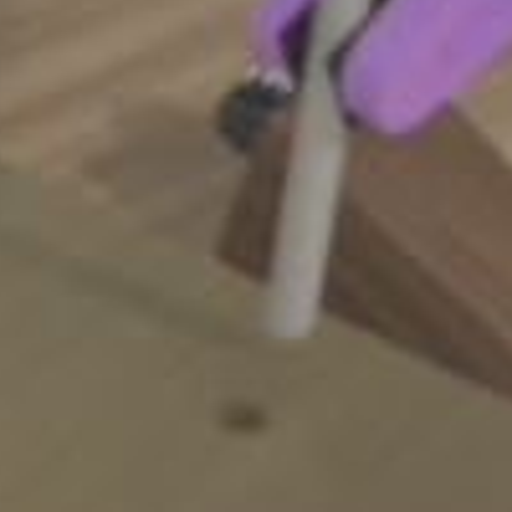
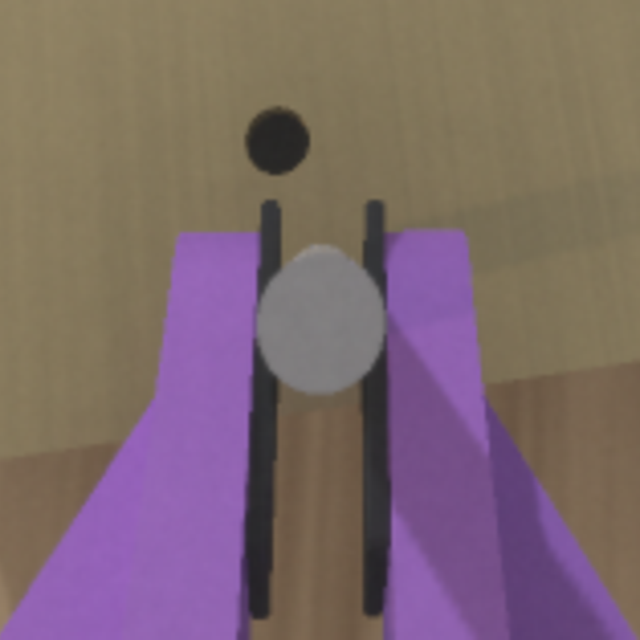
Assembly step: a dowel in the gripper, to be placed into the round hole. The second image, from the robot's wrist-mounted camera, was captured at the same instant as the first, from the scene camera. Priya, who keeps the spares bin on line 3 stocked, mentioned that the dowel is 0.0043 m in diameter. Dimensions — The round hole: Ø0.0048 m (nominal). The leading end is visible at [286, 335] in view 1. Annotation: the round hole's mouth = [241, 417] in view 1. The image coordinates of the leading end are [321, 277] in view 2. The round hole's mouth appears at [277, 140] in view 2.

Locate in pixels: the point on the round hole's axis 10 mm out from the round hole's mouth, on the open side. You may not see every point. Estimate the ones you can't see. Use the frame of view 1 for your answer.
[256, 326]
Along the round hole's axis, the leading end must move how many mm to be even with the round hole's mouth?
3 mm
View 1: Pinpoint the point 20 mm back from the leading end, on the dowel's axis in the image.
[318, 149]
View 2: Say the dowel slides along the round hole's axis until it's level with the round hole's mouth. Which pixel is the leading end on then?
[321, 276]
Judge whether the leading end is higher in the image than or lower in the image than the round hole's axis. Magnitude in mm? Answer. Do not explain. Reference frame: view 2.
9 mm lower
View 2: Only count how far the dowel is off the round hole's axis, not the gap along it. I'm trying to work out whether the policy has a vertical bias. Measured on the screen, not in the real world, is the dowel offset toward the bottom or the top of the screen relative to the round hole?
Bottom
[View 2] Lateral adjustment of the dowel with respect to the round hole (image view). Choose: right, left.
Left
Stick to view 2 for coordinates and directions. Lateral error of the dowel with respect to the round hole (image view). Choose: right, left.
Right
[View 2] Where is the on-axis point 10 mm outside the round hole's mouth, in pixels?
[272, 131]
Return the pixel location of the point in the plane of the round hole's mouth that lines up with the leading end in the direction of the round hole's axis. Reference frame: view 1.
[282, 359]
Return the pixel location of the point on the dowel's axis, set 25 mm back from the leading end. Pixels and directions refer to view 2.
[321, 289]
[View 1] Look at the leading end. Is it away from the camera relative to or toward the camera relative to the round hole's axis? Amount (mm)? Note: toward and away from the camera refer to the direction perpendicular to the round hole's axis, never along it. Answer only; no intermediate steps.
9 mm away
